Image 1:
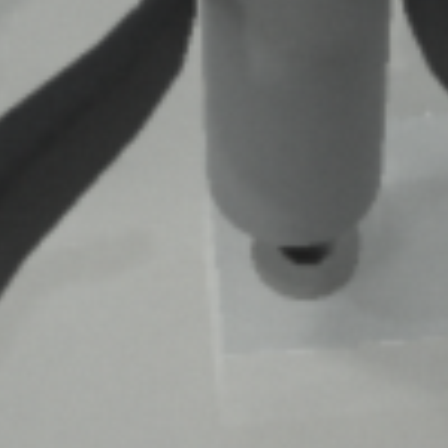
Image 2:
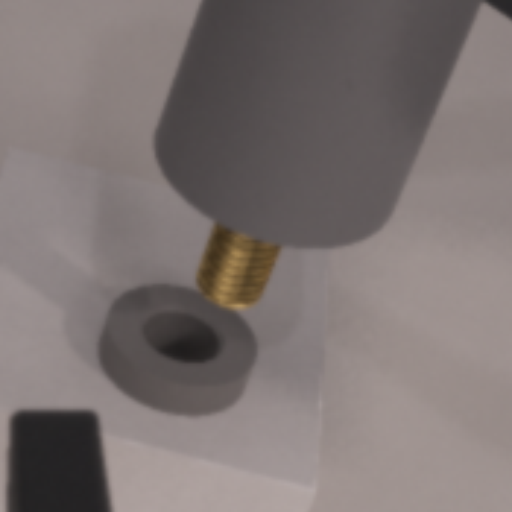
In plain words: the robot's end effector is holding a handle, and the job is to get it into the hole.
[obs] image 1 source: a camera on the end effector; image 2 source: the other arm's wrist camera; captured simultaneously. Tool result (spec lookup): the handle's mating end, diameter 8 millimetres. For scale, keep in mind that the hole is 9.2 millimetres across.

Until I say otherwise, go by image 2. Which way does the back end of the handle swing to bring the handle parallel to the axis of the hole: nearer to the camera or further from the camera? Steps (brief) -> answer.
If it were straight, the handle would be seen about 54° from end-on
It's seen about 51° from end-on
Its back end leans 54 - 51 = 3° nearer to the camera, so its bottom points further from the camera
Final answer: further
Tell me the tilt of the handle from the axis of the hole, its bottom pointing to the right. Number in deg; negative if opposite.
-1
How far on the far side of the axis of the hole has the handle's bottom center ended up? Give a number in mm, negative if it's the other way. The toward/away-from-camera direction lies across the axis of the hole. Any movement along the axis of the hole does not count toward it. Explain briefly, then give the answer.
Image 2: bottom at [228, 286], hole at [182, 333]
Image 1: bottom at [293, 224], hole at [306, 240]
Let g be the gap along the axis, d the offset away from image 2's camera, and s the offset to the right in image 2
s ≈ 3.1 mm
In image 2 it looks 6.6 mm out along the axis: 0.79 g + 0.62 d - 0.01 s = 6.6
In image 1 it looks -2.4 mm across the axis (right is positive): 0.99 d + 0.12 s = -2.4
Solving: g = 10.6 mm, d = -2.8 mm
Final answer: -2.8
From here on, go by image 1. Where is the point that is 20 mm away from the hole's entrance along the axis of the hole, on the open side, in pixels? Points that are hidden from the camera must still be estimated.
[315, 178]
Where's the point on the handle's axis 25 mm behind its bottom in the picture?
[294, 142]
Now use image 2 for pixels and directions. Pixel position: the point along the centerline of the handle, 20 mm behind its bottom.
[282, 146]
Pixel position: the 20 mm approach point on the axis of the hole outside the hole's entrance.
[229, 198]
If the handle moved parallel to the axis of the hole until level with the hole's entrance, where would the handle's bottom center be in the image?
[203, 356]
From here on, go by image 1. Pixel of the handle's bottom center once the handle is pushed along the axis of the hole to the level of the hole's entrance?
[290, 255]
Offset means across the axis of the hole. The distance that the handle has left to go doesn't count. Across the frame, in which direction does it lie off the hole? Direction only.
left
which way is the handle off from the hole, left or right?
left
